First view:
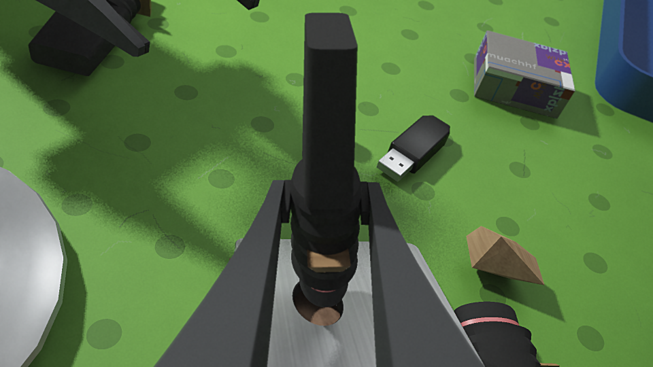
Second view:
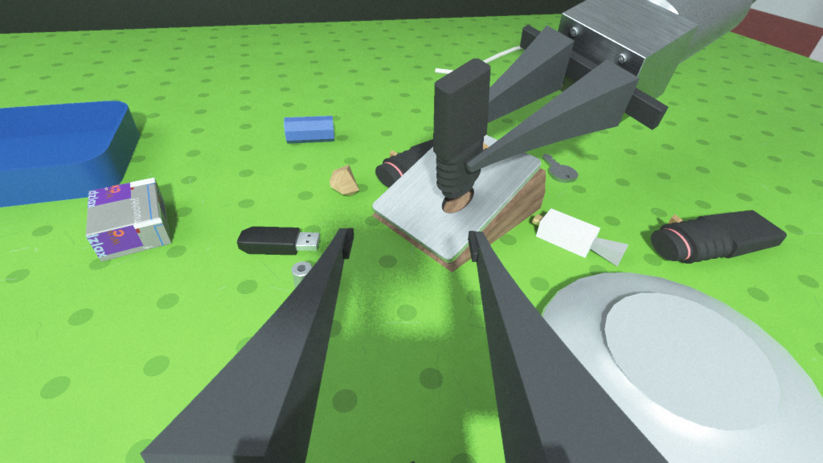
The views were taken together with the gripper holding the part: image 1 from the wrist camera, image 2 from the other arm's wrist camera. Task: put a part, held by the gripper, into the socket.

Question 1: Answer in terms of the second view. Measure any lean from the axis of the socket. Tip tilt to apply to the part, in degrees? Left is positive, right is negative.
-9°
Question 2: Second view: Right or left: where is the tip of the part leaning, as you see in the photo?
left
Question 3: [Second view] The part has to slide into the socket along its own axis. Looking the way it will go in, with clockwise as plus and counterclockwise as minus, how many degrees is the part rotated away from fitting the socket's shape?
+6°
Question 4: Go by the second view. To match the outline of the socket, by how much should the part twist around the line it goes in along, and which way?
Anticlockwise, 6°.
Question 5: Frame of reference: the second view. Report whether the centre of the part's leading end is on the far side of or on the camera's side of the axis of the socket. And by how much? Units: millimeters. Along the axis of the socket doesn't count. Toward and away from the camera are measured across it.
Far side, 2 mm
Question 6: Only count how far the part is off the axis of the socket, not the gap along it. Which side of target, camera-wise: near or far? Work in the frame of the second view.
Far.
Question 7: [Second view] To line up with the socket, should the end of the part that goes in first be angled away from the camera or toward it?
toward
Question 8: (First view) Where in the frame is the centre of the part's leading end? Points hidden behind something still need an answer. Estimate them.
(323, 281)
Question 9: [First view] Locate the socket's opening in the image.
(317, 300)
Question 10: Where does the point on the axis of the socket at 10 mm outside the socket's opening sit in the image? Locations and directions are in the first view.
(322, 273)
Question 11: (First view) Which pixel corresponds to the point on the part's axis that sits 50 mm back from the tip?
(327, 135)
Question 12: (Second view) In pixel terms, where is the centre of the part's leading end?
(458, 186)
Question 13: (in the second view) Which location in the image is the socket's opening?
(457, 198)
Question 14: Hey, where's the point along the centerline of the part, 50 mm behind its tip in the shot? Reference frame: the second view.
(460, 123)
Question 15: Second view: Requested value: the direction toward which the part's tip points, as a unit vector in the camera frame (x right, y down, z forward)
[0.07, 0.55, 0.84]
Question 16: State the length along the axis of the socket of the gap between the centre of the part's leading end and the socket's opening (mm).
9 mm
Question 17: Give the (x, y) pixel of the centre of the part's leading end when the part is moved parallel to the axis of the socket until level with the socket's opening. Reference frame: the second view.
(460, 195)
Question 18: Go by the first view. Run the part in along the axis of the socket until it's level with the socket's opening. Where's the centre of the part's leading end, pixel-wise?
(319, 305)
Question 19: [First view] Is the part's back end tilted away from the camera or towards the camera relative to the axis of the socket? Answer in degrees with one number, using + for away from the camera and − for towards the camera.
-8
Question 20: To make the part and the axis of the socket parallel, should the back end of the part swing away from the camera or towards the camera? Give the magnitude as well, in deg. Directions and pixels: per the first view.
Away, 8 degrees
